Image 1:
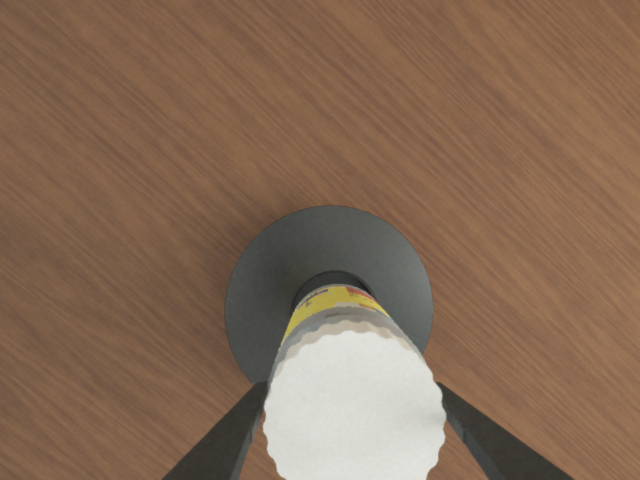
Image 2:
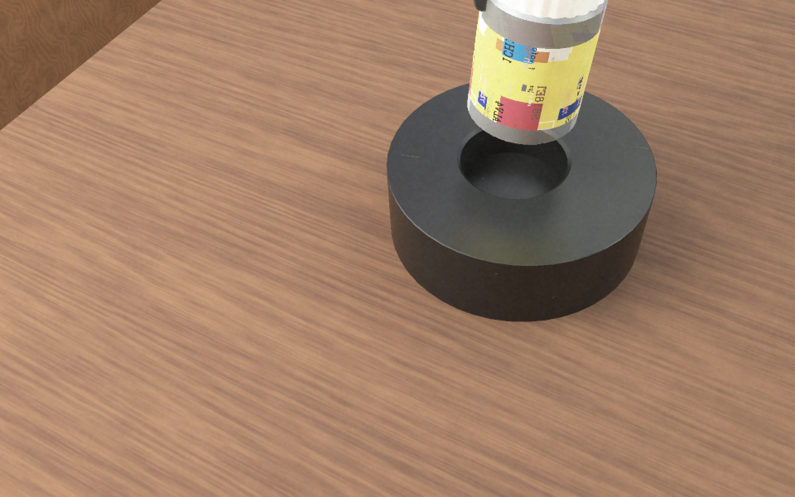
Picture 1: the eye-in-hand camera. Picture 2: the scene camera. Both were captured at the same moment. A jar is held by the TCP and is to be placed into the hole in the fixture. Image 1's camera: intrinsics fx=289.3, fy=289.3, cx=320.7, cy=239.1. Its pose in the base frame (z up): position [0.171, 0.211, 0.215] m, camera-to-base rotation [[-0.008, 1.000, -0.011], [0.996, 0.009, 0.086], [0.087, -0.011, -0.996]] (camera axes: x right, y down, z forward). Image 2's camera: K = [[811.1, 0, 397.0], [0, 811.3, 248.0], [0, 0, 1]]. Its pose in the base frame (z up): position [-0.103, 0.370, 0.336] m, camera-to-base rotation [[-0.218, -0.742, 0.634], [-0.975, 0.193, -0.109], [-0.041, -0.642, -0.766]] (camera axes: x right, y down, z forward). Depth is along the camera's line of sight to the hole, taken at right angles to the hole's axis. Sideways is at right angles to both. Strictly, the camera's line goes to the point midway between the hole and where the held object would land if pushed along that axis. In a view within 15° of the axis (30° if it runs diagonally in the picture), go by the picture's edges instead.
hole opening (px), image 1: (335, 315)
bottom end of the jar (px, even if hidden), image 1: (338, 332)
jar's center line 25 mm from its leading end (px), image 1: (340, 346)
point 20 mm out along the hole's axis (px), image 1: (339, 322)
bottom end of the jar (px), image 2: (521, 110)
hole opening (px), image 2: (513, 157)
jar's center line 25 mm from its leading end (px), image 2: (528, 74)
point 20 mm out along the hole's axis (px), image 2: (516, 132)
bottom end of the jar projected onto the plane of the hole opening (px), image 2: (517, 154)
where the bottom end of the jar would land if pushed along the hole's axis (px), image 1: (331, 318)
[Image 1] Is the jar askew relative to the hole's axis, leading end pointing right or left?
right
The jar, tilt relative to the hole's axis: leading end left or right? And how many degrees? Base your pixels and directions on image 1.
5° right
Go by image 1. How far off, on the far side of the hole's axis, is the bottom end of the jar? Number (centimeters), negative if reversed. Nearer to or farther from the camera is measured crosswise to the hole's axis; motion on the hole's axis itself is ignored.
0.06
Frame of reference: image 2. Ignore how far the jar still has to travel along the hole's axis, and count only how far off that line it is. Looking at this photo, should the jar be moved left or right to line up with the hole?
It should be moved left.
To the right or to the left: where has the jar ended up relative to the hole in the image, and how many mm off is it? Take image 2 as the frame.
To the right, 1.8 mm
